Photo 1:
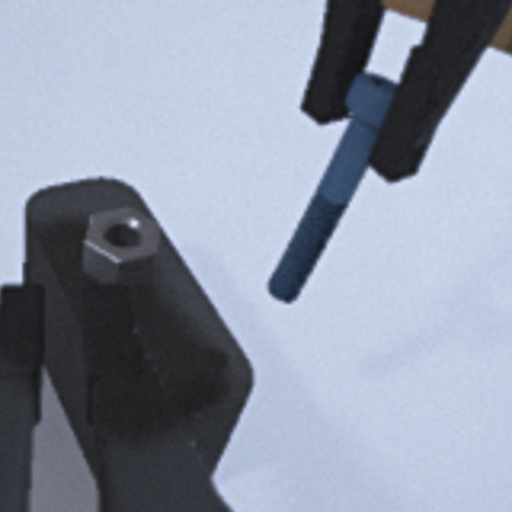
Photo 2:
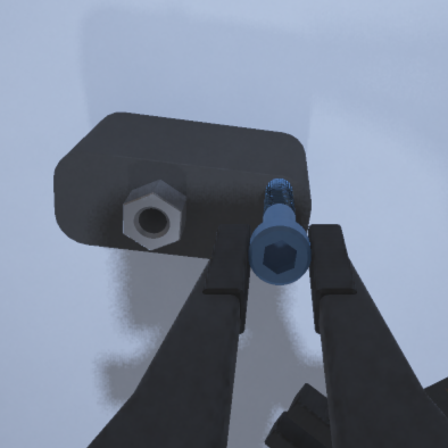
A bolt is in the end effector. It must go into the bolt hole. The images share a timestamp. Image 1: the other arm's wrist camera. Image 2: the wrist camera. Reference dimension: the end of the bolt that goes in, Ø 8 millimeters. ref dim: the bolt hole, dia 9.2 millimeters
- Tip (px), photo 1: (281, 292)
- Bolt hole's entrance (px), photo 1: (123, 232)
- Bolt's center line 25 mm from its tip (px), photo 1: (328, 205)
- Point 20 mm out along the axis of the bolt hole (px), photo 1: (132, 171)
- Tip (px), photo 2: (279, 190)
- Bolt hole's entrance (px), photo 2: (151, 222)
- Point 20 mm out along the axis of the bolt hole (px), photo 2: (136, 255)
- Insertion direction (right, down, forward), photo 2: [0.00, -0.40, 0.92]
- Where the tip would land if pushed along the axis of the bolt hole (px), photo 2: (279, 177)
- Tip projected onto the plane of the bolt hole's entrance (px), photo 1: (270, 320)

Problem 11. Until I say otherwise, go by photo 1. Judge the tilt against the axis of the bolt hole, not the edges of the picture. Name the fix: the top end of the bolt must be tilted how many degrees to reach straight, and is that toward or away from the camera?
8 degrees toward the camera

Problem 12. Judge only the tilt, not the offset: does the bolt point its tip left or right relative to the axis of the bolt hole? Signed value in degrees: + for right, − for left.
-8

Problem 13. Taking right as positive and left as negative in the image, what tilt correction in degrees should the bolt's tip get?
8°

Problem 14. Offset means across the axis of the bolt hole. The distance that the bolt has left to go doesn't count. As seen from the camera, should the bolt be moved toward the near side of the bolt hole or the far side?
far

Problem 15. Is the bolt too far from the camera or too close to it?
Too close to the camera, by 16.9 mm.

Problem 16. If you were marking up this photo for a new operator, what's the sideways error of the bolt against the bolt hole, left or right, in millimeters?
Right, 40.6 mm

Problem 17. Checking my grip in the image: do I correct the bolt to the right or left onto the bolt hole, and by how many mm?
Left, 40.6 mm

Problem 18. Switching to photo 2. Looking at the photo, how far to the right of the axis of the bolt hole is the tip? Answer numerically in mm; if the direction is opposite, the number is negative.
35.0

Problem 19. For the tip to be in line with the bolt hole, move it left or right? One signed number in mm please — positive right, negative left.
-35.0

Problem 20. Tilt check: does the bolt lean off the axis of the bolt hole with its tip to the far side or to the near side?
Far side

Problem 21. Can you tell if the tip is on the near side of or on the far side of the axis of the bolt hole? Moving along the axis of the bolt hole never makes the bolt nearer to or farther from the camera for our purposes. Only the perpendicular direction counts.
Near side
